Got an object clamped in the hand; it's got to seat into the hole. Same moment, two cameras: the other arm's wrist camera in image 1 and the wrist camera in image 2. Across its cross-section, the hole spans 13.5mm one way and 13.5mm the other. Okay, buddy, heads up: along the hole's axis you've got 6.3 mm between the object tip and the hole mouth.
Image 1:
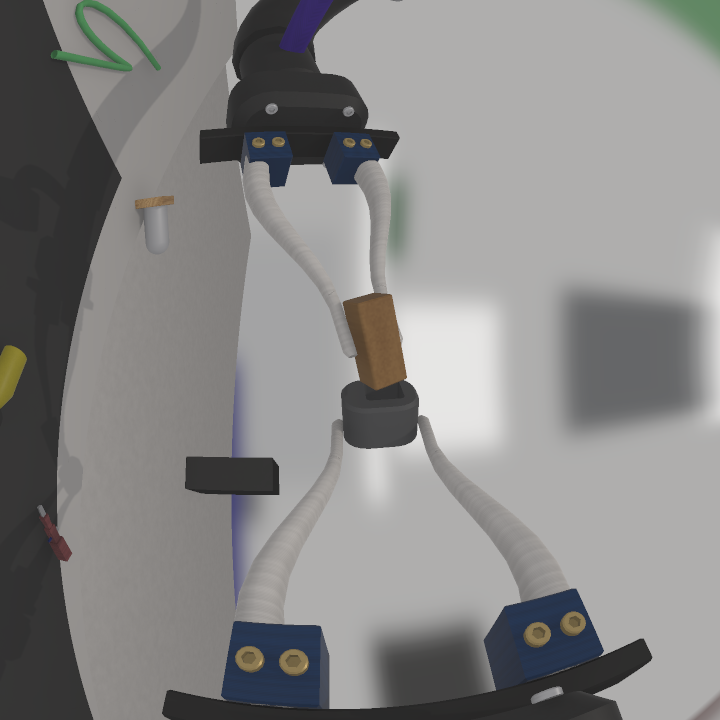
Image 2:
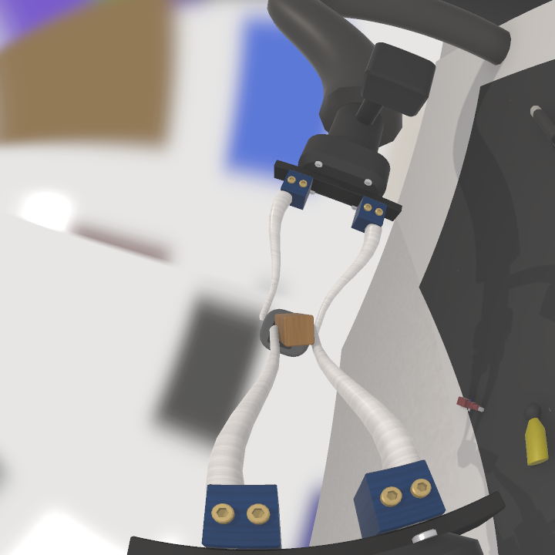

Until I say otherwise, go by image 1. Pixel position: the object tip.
[383, 380]

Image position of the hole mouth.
[383, 390]

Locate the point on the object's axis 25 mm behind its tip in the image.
[368, 309]

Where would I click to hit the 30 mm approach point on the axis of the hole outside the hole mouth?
[383, 309]

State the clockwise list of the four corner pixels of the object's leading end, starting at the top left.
[361, 381], [389, 370], [406, 378], [376, 390]

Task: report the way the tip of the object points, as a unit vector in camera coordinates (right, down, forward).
[0.20, 0.93, 0.31]

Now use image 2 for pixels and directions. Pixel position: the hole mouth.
[282, 334]

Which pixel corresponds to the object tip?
[287, 325]

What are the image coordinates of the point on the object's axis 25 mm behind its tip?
[297, 330]

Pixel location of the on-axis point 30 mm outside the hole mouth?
[285, 330]

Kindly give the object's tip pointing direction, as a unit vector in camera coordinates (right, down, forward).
[-0.14, 0.09, 0.99]

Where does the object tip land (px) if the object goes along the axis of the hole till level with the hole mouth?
[286, 326]

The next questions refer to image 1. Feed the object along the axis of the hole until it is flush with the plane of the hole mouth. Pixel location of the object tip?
[383, 396]

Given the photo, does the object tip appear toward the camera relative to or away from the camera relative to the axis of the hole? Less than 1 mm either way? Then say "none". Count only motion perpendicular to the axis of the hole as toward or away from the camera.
Toward

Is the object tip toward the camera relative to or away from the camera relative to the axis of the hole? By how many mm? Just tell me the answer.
Toward, 4.6 mm

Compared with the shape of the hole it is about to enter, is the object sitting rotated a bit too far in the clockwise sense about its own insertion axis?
No

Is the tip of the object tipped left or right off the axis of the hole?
Right

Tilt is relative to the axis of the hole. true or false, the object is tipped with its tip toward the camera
true

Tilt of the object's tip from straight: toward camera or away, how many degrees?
Toward, 5.0°

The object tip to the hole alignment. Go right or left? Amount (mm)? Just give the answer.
0.0 mm

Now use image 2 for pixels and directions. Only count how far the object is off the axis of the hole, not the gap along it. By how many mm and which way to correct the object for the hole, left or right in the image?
2.1 mm left
